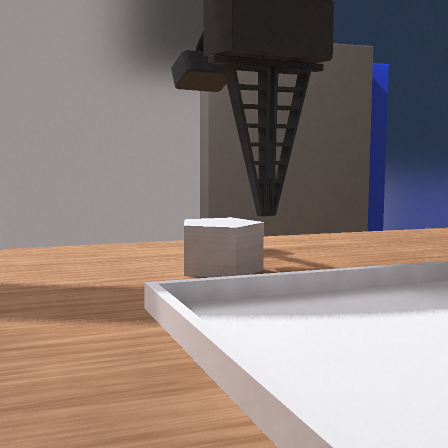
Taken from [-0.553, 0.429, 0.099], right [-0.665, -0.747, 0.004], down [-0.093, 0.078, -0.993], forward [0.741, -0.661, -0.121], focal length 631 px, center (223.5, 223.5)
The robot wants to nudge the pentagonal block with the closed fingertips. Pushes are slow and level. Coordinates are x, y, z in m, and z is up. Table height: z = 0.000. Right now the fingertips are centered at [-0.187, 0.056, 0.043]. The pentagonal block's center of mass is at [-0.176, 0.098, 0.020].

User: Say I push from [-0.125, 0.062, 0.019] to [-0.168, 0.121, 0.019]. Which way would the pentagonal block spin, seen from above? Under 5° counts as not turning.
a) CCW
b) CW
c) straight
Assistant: a
